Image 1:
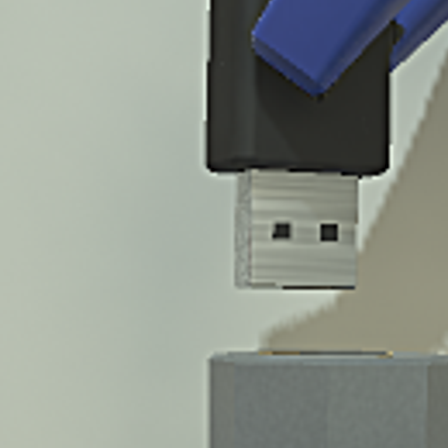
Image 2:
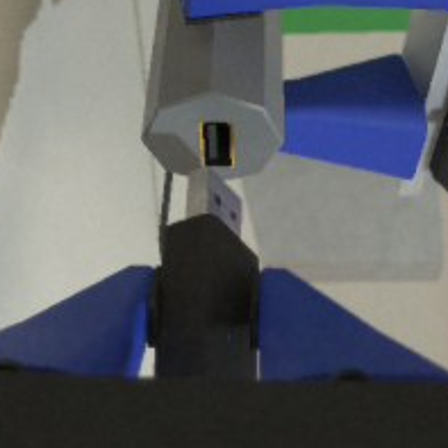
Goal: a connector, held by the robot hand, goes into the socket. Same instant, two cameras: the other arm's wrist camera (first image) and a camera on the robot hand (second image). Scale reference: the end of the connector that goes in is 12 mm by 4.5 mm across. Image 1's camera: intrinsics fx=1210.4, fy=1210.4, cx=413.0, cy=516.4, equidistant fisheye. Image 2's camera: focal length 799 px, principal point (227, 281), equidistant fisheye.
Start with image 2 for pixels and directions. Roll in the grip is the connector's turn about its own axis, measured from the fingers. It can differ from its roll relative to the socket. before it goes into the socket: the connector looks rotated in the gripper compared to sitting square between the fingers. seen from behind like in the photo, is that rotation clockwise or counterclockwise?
counterclockwise
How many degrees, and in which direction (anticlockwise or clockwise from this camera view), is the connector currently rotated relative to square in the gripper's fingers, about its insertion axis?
29.1°, anticlockwise
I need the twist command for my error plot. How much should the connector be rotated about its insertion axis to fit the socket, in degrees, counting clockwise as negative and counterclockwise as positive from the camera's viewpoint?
-29.1°
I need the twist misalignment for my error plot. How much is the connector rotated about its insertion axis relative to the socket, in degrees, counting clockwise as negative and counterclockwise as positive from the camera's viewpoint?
29.1°
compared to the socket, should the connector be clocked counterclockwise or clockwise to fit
clockwise
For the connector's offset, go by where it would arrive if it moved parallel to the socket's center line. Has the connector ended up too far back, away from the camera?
Yes
